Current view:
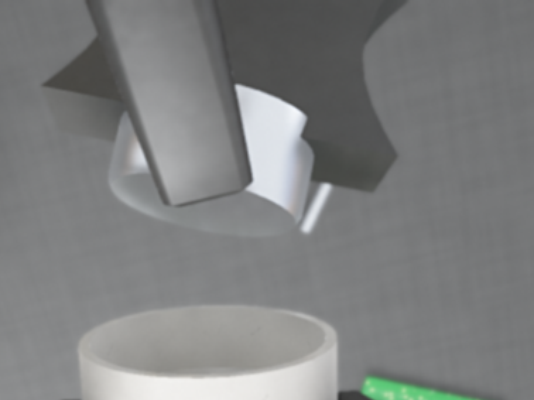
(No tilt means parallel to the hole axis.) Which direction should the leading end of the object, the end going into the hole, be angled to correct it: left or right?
right
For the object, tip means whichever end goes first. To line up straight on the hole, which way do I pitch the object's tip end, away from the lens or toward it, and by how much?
Away from the lens, 24°
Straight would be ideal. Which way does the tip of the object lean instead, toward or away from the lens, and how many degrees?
Toward the lens, 24°
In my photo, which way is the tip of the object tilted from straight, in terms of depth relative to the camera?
Toward the camera
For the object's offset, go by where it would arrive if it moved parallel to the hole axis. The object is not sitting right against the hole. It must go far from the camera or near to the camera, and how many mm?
Near to the camera, by 10.1 mm.
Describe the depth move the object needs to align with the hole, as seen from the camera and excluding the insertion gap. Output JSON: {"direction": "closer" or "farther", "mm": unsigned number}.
{"direction": "closer", "mm": 10.1}
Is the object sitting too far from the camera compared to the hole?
Yes
